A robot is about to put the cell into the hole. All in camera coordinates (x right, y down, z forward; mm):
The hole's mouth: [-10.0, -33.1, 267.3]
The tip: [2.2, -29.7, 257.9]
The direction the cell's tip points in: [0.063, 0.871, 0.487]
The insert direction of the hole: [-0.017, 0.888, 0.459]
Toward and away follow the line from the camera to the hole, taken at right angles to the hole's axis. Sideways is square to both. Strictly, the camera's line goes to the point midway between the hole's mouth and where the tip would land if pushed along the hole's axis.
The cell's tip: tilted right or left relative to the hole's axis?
right
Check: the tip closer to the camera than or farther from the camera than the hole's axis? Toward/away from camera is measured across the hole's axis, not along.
closer
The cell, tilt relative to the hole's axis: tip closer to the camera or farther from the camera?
farther
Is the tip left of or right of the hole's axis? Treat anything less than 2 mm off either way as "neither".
right
